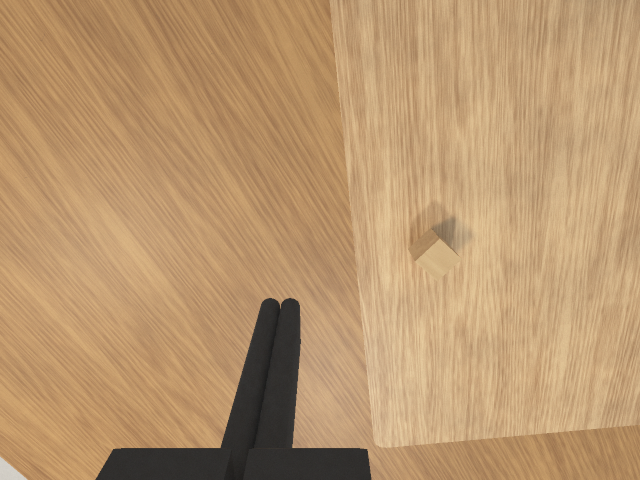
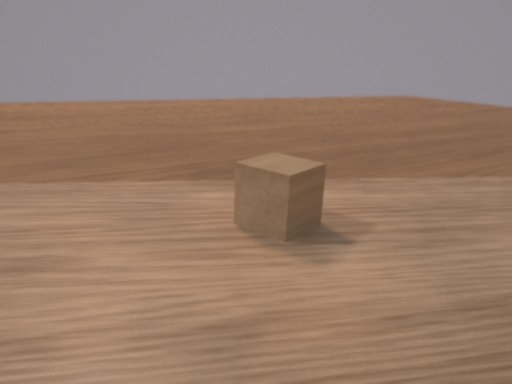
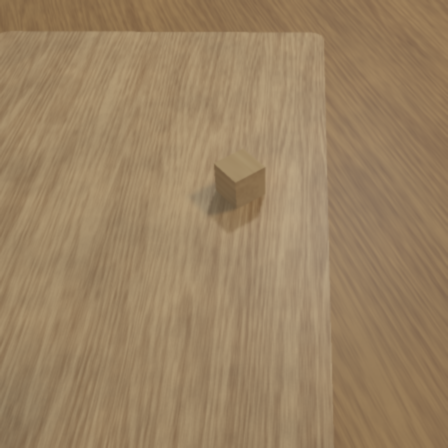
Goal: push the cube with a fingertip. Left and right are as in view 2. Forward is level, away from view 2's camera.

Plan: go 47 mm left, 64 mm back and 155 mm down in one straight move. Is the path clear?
Yes
